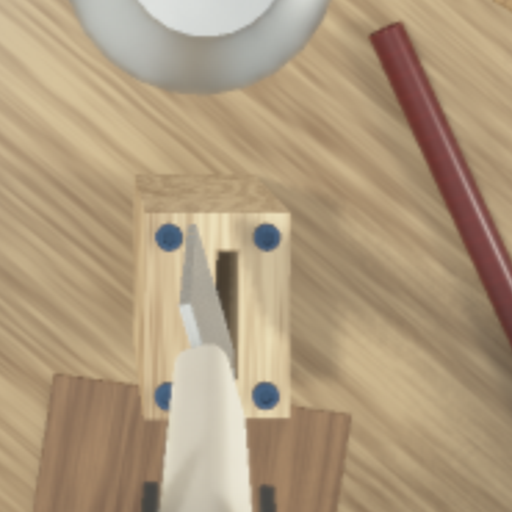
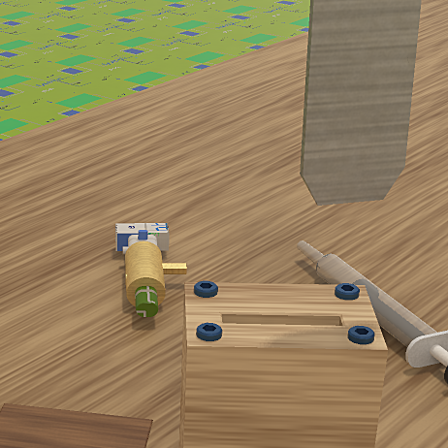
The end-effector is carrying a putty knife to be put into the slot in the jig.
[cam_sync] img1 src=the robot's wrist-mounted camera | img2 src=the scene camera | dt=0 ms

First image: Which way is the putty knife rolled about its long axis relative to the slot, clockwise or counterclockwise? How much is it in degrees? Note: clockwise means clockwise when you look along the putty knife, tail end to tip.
17° counterclockwise

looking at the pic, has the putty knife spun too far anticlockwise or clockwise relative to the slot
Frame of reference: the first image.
anticlockwise

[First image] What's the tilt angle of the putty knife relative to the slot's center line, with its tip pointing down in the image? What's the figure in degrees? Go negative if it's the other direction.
0

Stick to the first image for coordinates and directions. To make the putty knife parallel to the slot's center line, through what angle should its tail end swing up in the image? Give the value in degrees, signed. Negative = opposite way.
0

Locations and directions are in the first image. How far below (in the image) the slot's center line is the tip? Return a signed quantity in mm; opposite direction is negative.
-15.2

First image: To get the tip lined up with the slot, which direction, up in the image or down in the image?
down

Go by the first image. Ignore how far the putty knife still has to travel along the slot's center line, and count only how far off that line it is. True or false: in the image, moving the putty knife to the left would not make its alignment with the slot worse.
False

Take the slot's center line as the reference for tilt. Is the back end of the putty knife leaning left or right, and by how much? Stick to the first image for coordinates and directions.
Left, 6°

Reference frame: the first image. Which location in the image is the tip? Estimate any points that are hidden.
[210, 278]

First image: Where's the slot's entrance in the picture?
[227, 315]

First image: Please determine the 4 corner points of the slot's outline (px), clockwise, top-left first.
[216, 250], [238, 250], [237, 379], [215, 379]

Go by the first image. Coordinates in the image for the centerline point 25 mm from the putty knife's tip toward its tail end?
[210, 309]

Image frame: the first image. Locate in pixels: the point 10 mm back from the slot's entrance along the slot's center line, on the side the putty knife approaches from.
[232, 326]

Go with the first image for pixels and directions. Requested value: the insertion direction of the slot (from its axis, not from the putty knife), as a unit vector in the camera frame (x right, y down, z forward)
[-0.04, -0.03, 1.00]

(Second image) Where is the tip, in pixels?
[350, 202]

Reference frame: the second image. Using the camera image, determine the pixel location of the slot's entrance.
[281, 318]

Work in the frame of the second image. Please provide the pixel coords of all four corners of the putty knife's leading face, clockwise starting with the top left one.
[316, 204], [381, 198], [383, 199], [318, 205]

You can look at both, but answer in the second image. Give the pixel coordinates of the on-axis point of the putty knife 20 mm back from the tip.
[356, 121]

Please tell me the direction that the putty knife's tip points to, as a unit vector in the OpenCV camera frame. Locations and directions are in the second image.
[0.02, 0.93, 0.38]

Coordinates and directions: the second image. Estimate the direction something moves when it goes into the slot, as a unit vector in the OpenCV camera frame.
[0.02, 0.88, 0.47]

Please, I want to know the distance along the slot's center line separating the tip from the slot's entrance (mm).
29.1

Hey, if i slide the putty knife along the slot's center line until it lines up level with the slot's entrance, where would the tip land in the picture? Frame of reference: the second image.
[338, 306]

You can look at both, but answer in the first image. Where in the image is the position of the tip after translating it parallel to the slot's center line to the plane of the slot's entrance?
[197, 250]

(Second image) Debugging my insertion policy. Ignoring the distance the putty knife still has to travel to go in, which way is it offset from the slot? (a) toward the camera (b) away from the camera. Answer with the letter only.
b

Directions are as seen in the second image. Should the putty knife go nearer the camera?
Yes

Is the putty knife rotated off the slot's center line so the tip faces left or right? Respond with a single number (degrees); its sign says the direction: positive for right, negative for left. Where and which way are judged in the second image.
1

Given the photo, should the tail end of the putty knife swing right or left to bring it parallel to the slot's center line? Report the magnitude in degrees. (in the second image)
1° right
